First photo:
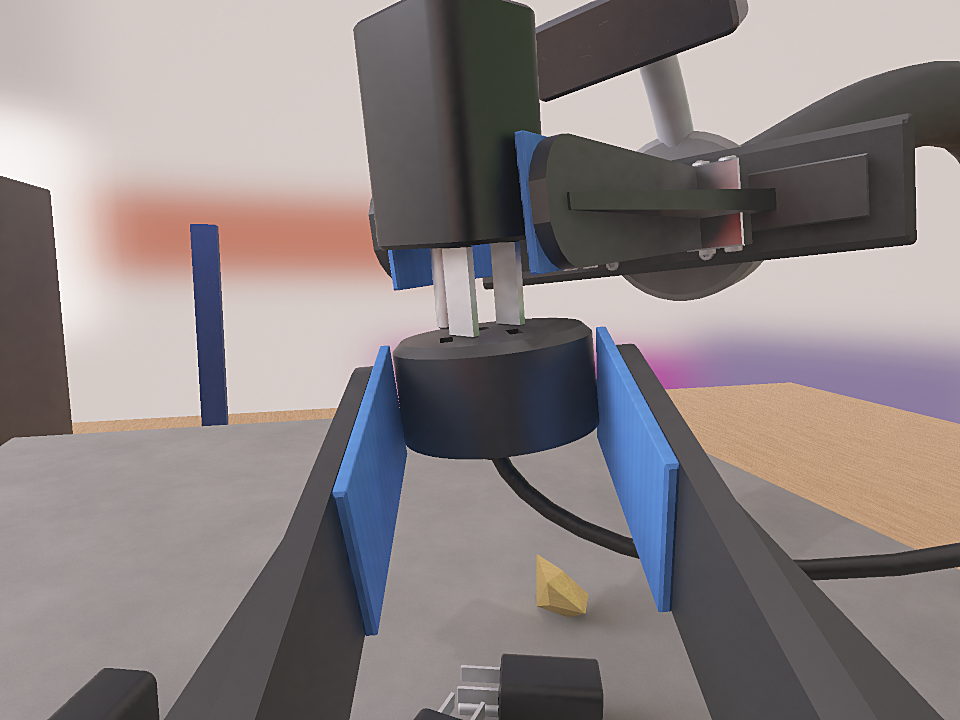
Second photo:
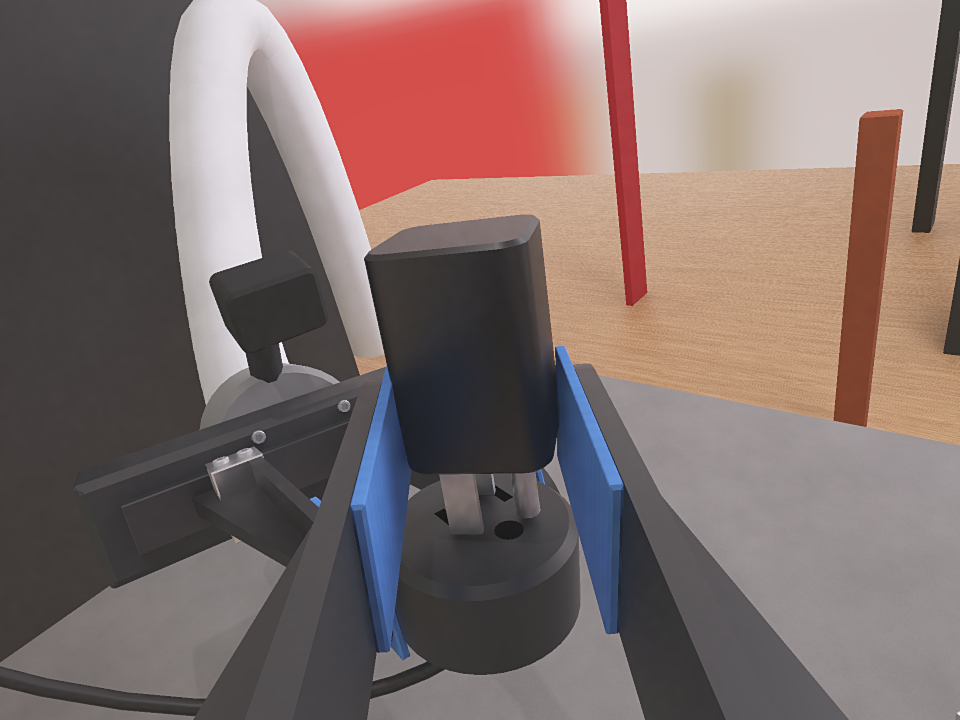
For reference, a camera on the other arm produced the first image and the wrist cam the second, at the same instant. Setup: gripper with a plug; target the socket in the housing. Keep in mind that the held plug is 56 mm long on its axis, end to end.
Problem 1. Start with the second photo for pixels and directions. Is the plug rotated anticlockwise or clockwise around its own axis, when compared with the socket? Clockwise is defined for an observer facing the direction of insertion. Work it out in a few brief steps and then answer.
Across its tip, its midline runs from [459, 512] to [540, 512]
Matched to the socket, that would run from [474, 497] to [526, 530]
So it's rolled about 41° anticlockwise
Final answer: anticlockwise
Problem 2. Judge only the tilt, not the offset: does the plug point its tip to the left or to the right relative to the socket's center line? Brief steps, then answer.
Tip at [499, 512]
50 mm back along its center line: [460, 268]
If it were straight, that would be at [477, 267]
The difference has a component of 16.2 px to the left
At about 5.94 px/mm, that's 16.2 / 5.94 = 2.7 mm
Its tail end leans asin(2.7 / 50) = 3° that way, so its tip points to the right
Final answer: right
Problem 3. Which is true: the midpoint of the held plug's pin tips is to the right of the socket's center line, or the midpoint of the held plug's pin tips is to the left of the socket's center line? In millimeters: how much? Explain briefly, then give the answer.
Tip at [499, 512], socket at [489, 516]
Gap along the axis ≈ 0.7 mm
Pushed straight in, it lands at [499, 515]
Its miss has a component of 9.9 px to the right
Scale that way ≈ 5.01 px/mm
Offset = 9.9 / 5.01 = 2.0 mm
Final answer: 2.0 mm right
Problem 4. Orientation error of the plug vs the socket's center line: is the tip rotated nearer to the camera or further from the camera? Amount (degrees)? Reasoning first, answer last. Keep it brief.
If it were straight, the plug would be seen about 53° from end-on
It's seen about 55° from end-on
Its tail end leans 55 - 53 = 2° further from the camera, so its tip points nearer to the camera
Final answer: 2 degrees nearer
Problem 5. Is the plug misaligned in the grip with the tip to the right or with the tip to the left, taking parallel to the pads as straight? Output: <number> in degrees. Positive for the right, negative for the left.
4
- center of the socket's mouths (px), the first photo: [478, 332]
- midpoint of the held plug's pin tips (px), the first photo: [469, 329]
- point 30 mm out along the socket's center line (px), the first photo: [459, 173]
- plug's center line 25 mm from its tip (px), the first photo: [458, 197]
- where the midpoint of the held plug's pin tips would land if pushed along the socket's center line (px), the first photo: [470, 332]
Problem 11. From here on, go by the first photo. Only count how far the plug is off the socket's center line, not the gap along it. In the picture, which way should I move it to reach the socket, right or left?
right
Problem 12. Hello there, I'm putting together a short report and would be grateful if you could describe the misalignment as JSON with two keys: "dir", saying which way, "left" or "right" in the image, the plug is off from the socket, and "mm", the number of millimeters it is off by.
{"dir": "left", "mm": 1.6}
